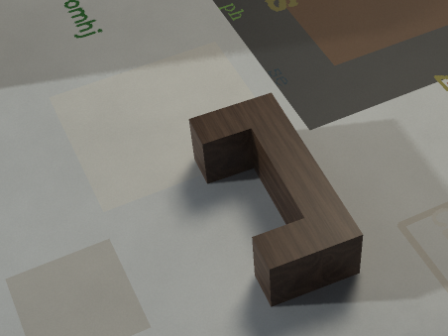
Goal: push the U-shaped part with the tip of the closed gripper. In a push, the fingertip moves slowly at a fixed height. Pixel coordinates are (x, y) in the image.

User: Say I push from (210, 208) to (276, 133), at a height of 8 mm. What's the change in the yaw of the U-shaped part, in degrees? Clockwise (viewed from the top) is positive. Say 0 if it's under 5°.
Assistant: 32
